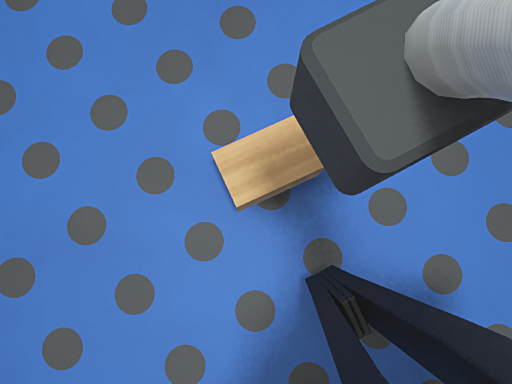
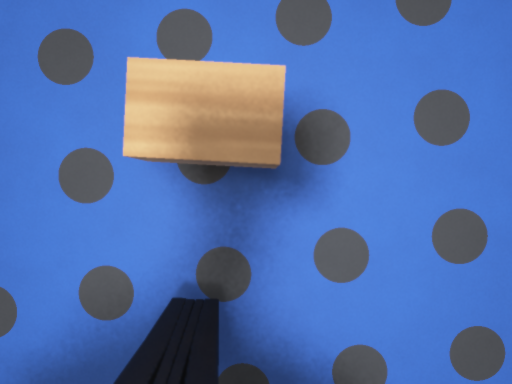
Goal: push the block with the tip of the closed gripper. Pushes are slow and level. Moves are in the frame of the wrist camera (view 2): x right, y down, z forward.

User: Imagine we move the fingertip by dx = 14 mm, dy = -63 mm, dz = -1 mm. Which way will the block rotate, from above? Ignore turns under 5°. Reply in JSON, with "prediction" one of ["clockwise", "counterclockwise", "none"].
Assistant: {"prediction": "counterclockwise"}

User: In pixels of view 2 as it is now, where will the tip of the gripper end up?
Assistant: (243, 104)

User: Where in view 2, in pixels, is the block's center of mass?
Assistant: (209, 118)

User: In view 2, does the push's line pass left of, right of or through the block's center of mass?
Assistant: Right of it
